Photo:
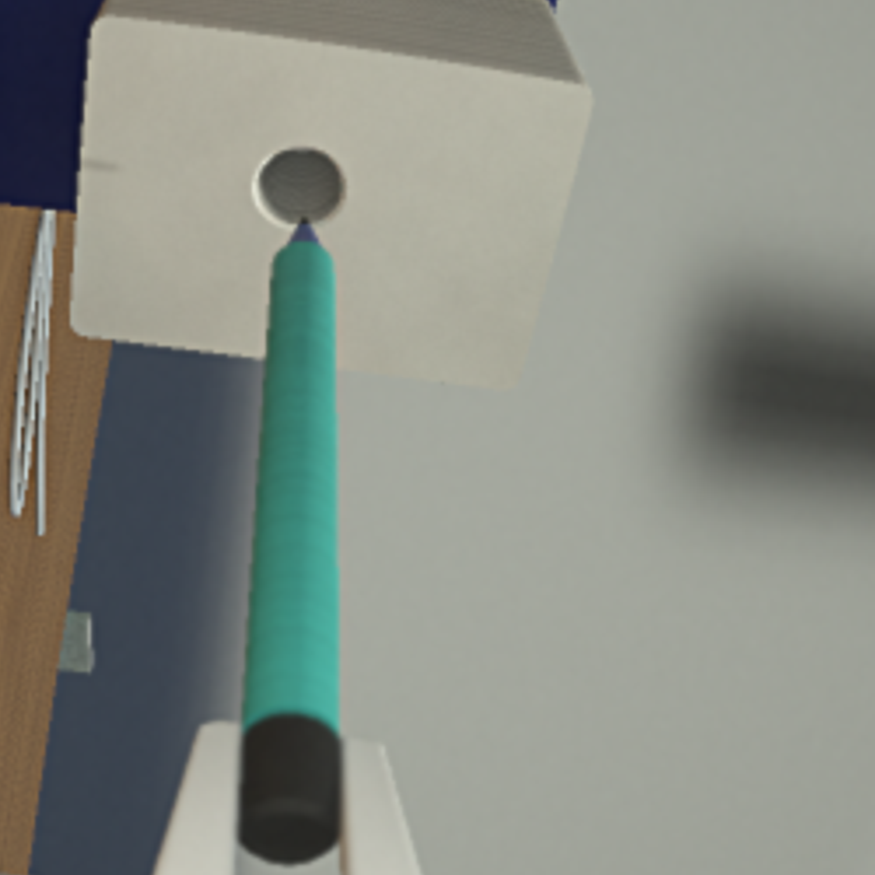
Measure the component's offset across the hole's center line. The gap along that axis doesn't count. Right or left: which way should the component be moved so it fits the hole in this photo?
left
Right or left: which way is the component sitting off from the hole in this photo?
right
